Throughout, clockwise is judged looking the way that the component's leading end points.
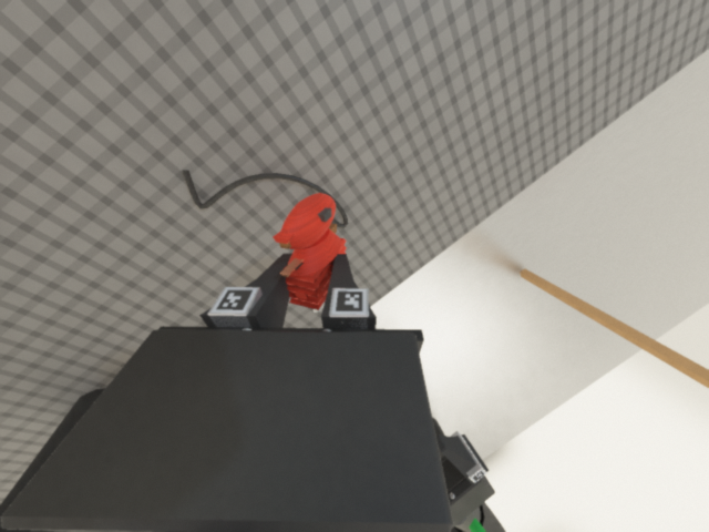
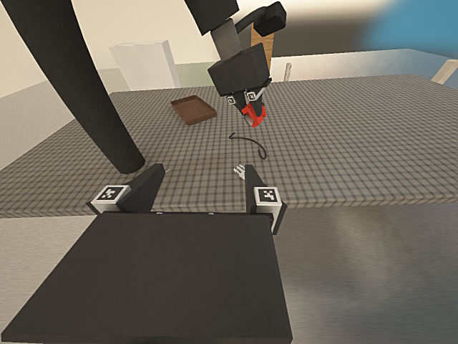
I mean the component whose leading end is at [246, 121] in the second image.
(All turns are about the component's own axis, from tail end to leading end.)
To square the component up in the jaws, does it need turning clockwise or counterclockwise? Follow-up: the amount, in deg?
18.7° counterclockwise
